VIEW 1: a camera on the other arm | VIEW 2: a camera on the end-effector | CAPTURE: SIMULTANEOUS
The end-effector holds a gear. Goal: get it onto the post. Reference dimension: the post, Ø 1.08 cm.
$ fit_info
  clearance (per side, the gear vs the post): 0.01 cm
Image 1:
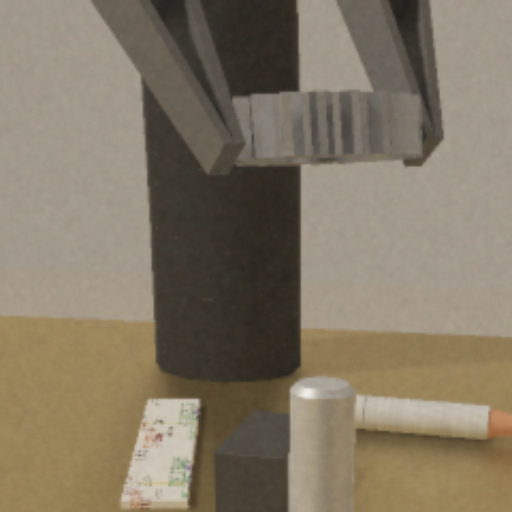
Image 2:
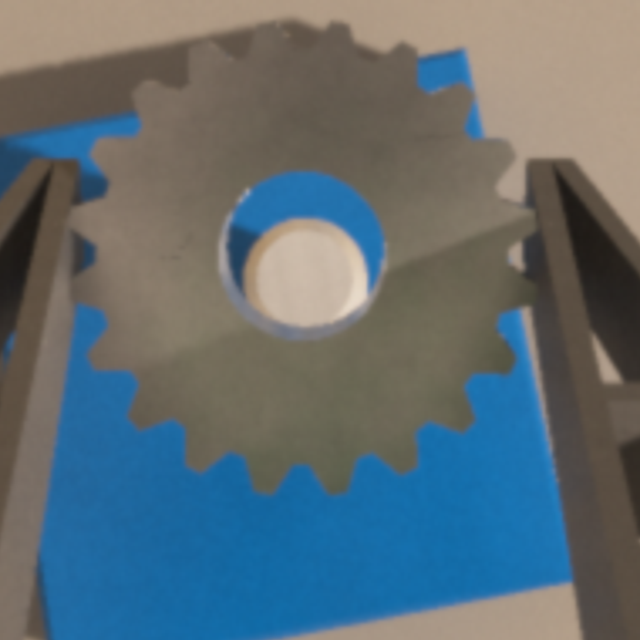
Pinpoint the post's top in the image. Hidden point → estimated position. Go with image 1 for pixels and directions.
(323, 383)
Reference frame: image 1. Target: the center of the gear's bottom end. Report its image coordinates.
(320, 160)
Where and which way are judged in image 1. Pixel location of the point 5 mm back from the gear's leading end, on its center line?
(318, 125)
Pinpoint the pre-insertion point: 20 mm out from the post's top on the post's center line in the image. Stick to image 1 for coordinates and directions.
(325, 260)
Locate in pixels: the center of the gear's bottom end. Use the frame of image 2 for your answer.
(305, 246)
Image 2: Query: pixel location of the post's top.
(304, 279)
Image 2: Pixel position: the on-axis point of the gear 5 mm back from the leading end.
(303, 251)
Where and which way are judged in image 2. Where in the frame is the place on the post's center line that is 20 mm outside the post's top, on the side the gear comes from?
(296, 262)
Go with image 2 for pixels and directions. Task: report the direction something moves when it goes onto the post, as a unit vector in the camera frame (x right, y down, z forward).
[0.03, 0.23, 0.97]
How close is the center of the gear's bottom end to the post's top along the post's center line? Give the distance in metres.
0.0353 m
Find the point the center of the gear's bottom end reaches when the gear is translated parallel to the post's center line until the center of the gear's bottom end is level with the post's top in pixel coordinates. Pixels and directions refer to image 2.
(317, 278)
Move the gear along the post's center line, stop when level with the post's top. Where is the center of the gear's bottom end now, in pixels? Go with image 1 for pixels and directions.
(317, 384)
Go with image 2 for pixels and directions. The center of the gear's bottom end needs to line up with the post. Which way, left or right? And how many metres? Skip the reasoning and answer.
Left, 0.0011 m
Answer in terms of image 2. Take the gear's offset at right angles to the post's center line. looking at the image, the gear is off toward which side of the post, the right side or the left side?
the right side
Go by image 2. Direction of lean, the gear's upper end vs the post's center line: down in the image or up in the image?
Down
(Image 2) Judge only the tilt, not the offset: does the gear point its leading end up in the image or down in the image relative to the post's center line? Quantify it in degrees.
Up, 9°
